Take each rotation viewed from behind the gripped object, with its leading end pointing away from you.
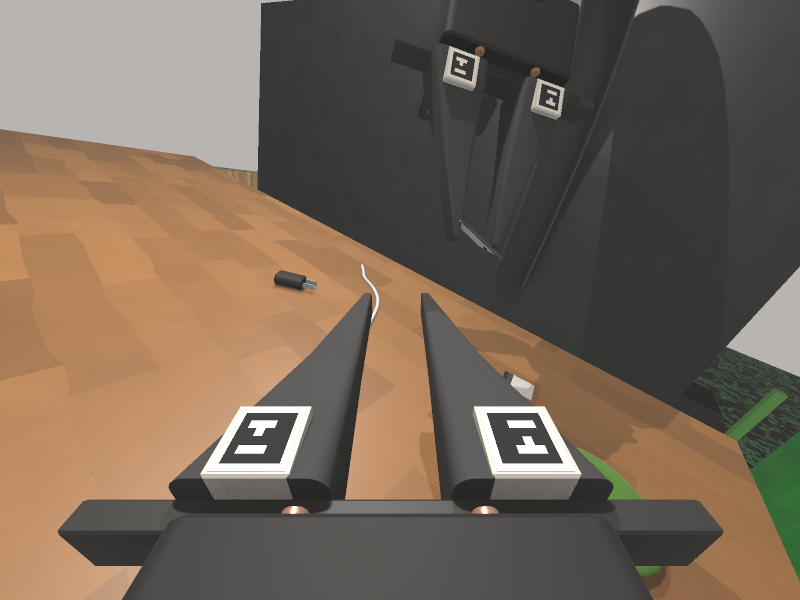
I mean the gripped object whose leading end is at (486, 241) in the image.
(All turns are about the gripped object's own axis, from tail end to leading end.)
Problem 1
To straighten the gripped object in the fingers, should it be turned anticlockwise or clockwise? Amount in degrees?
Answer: 28° clockwise
